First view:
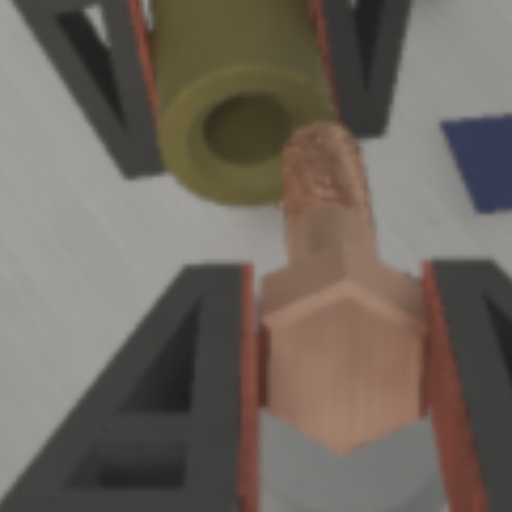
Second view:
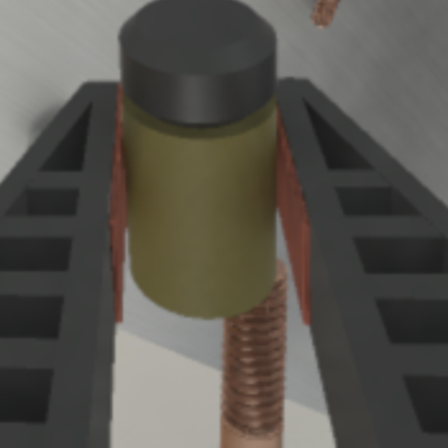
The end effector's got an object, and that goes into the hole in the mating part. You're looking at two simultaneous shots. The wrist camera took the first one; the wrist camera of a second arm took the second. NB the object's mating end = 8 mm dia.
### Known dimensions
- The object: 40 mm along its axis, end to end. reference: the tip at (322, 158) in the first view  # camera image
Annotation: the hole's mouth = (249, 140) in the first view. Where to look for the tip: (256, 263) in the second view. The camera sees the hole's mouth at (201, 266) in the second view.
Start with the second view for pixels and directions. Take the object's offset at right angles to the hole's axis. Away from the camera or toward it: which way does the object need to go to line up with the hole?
toward
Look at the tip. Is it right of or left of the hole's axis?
right
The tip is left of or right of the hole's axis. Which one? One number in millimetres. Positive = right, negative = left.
+6.6
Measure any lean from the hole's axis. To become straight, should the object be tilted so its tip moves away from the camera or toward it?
It should be tilted so its tip moves toward the camera.
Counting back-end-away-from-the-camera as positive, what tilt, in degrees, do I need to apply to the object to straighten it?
17 degrees
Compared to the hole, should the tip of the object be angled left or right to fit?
Left.
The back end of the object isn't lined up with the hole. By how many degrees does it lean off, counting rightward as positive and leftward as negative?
-2°
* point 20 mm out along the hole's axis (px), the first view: (272, 283)
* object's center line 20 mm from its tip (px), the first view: (331, 250)
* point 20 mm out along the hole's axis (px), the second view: (204, 395)
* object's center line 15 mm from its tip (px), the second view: (252, 384)
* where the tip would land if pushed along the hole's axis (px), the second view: (256, 253)
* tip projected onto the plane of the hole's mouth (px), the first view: (320, 148)
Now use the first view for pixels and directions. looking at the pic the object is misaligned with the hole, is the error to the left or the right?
to the right
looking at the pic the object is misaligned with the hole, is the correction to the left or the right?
to the left
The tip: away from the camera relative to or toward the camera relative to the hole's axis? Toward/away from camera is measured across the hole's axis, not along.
away
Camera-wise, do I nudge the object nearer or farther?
nearer
